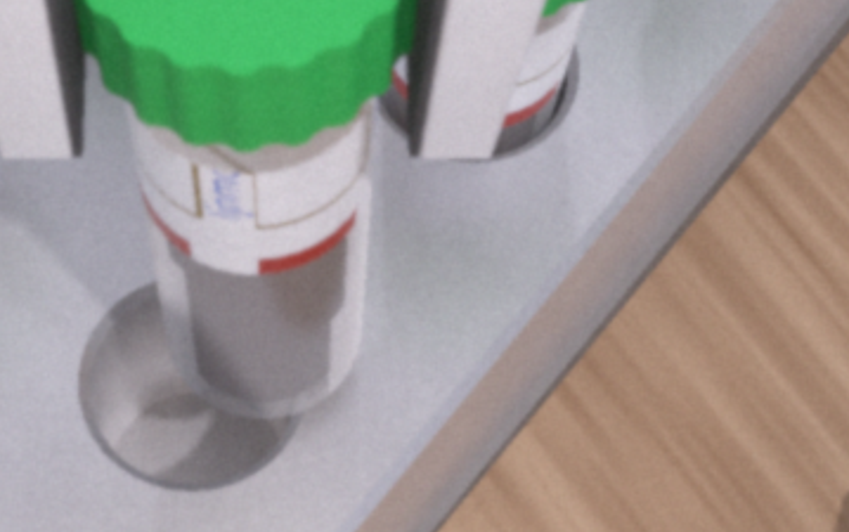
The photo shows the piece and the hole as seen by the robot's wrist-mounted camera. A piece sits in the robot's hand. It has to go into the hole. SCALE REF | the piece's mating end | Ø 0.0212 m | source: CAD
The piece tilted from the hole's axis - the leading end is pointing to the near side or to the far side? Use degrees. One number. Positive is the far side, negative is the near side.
0
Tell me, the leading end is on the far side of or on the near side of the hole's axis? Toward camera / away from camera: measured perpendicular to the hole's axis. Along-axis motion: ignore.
far side
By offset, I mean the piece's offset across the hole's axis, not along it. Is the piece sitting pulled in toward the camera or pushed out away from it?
Pushed out away from the camera, 4 mm.
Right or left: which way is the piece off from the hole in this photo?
It's off to the right.
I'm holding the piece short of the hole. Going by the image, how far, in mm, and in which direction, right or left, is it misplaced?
8 mm, right
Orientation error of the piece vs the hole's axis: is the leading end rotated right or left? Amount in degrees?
1° right
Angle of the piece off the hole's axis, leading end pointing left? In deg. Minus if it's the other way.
-1
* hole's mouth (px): (193, 380)
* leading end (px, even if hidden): (263, 330)
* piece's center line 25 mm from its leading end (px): (259, 234)
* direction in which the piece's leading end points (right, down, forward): [0.03, 0.37, 0.93]
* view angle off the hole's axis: 20°
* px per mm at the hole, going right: 9.1
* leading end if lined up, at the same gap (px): (192, 369)
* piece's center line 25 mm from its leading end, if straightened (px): (265, 236)
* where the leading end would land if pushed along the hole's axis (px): (263, 342)
